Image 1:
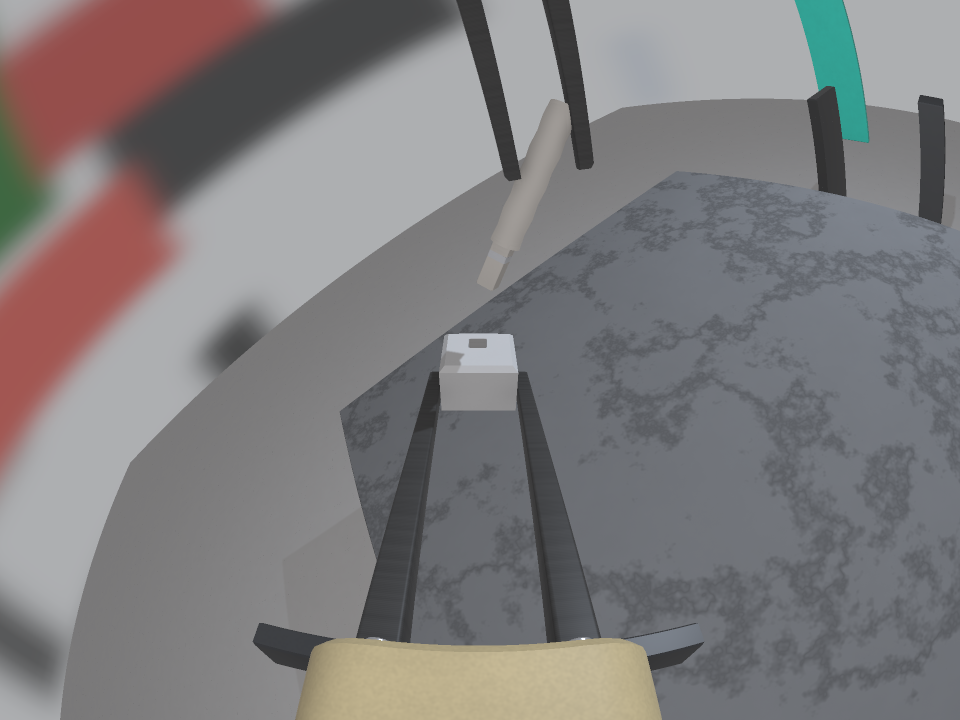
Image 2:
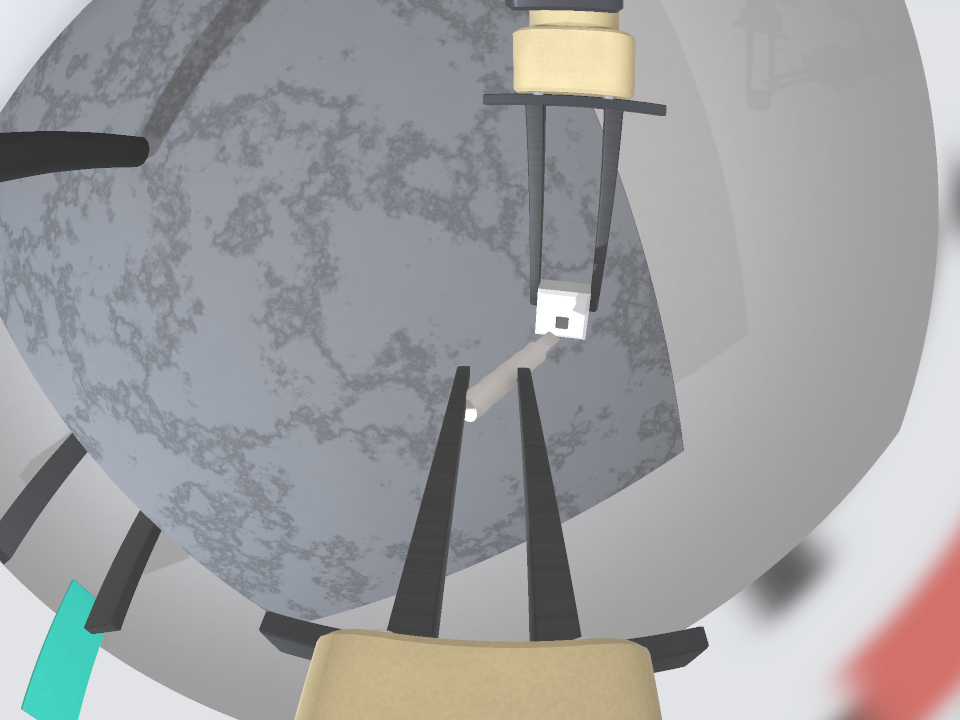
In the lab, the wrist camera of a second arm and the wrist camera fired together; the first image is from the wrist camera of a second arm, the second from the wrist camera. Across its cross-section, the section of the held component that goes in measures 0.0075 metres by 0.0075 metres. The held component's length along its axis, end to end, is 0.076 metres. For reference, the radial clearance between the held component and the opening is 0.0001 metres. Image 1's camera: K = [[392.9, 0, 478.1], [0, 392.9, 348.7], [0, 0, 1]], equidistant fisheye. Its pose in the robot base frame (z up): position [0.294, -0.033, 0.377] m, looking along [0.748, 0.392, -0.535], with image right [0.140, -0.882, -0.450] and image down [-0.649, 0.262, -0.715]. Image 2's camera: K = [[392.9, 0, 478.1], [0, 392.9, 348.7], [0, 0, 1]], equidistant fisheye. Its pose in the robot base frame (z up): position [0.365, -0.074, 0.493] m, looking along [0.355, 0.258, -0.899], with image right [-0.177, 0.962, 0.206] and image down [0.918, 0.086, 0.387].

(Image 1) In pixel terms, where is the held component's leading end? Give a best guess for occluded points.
x=487, y=285
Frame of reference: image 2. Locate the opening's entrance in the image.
x=562, y=322
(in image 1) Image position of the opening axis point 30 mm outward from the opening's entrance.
x=477, y=278
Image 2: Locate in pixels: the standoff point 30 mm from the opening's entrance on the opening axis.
x=558, y=344
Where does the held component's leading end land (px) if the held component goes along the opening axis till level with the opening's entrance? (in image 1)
x=486, y=344
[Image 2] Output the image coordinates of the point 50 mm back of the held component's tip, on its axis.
x=501, y=381
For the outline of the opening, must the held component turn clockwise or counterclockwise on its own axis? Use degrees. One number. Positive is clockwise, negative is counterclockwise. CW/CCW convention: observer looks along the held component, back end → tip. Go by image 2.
-25
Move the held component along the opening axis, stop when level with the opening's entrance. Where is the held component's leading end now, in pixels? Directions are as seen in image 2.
x=555, y=320
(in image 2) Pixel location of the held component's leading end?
x=551, y=339
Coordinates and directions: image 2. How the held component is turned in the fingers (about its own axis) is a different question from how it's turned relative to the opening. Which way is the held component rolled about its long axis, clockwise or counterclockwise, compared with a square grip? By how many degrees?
Clockwise, 25 degrees
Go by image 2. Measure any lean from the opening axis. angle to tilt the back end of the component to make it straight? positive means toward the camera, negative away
+3°
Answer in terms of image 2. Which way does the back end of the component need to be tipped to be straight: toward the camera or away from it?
The back end needs to be tipped toward the camera.
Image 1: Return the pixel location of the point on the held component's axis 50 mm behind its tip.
x=537, y=168
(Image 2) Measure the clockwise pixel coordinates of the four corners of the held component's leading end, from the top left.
x=549, y=330, x=560, y=339, x=553, y=348, x=543, y=340
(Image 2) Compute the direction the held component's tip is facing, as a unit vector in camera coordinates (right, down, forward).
[0.58, -0.38, 0.71]
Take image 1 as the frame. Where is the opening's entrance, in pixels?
x=477, y=342
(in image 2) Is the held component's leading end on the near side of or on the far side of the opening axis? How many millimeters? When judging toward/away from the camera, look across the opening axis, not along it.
Near side, 0.9 mm
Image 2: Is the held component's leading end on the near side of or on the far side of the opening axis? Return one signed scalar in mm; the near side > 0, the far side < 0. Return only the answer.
0.9
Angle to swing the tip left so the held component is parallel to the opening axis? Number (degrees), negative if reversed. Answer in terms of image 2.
21
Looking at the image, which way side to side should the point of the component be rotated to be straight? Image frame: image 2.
Left
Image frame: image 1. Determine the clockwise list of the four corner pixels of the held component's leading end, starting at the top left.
x=475, y=282, x=483, y=279, x=498, y=287, x=491, y=291
